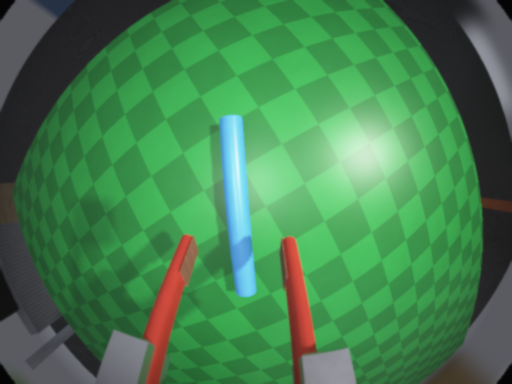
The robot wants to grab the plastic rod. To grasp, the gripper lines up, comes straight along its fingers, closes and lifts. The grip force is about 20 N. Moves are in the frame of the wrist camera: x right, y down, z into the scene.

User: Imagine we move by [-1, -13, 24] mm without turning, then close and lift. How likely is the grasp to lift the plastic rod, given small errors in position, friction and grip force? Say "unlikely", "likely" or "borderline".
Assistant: unlikely
